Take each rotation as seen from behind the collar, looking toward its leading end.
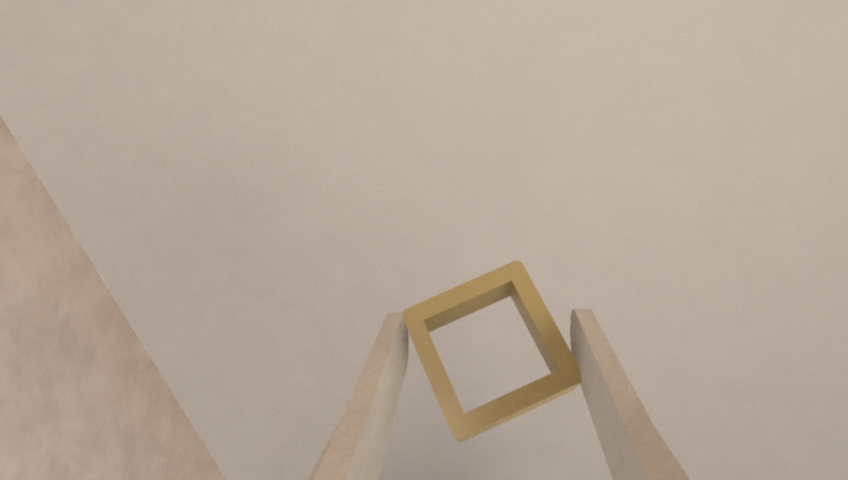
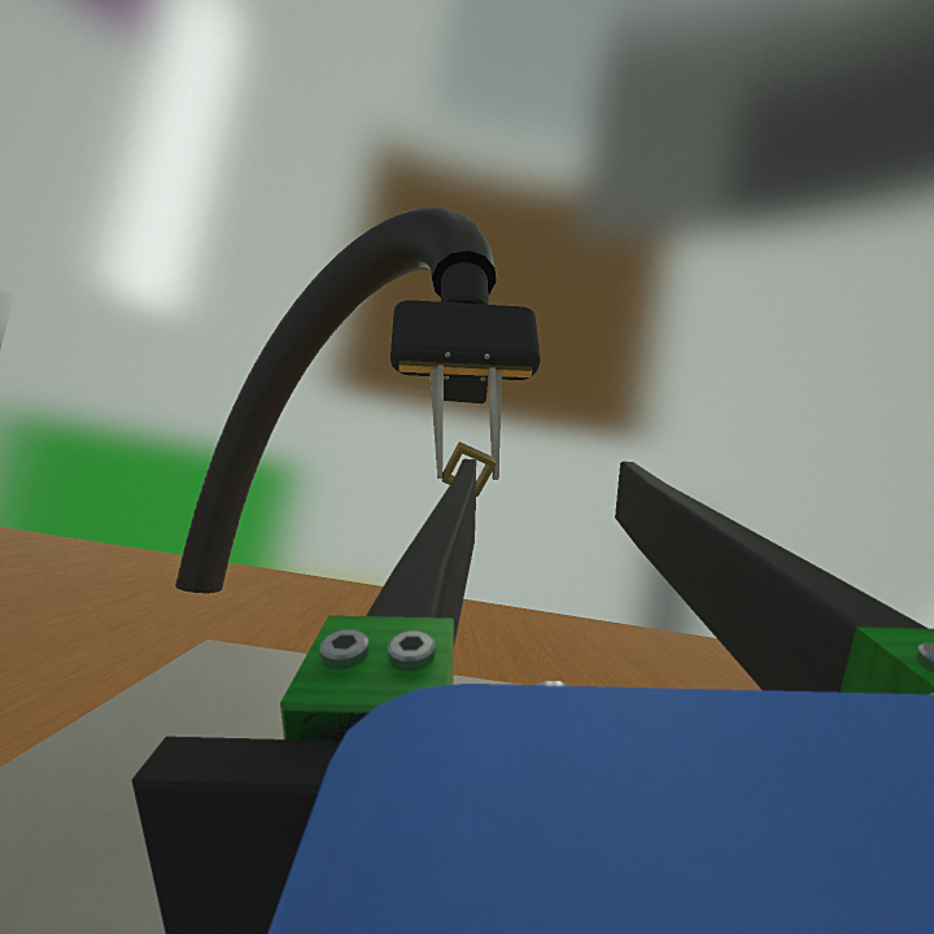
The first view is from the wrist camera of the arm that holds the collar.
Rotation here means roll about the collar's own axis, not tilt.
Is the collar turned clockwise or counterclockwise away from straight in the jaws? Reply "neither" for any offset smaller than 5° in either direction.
counterclockwise
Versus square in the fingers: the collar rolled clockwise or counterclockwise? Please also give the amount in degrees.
counterclockwise, 24°
